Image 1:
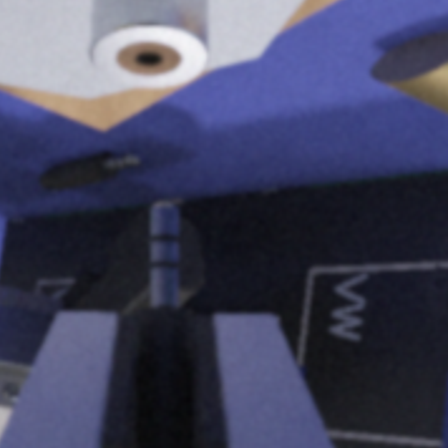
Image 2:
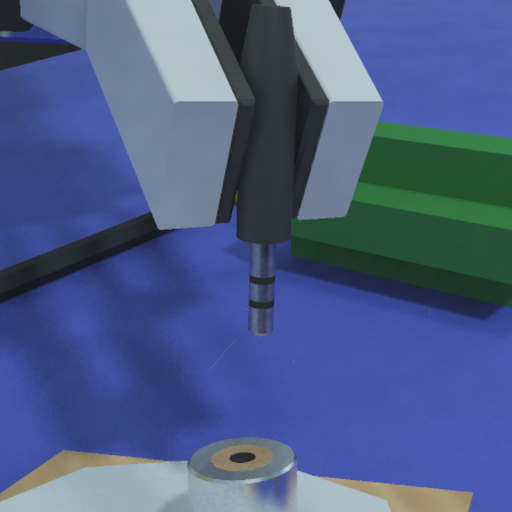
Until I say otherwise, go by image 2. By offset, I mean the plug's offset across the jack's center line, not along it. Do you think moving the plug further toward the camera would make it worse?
Yes

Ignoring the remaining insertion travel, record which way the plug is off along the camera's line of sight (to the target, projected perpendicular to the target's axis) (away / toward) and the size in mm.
Toward, 2.4 mm

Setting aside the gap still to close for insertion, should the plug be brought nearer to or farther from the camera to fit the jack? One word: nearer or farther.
farther

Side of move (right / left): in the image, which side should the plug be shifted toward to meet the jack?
Left

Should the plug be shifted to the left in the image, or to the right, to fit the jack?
It should be shifted to the left.

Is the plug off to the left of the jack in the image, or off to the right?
It's off to the right.

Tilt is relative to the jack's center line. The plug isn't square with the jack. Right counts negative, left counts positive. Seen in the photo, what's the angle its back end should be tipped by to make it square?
3°

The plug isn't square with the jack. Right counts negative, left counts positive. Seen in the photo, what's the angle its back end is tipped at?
-3°

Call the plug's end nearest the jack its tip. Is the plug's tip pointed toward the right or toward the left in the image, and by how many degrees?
Toward the left, 3°

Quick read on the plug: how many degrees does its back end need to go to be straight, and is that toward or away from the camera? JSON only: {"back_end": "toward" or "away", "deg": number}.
{"back_end": "away", "deg": 7}
